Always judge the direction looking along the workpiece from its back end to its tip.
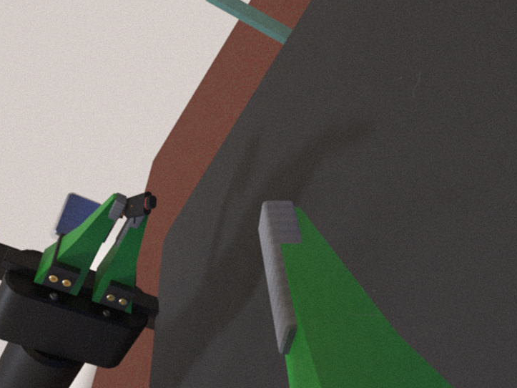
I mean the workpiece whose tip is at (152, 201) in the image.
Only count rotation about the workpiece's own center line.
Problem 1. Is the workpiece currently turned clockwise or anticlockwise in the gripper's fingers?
clockwise
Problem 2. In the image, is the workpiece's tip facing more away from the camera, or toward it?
toward
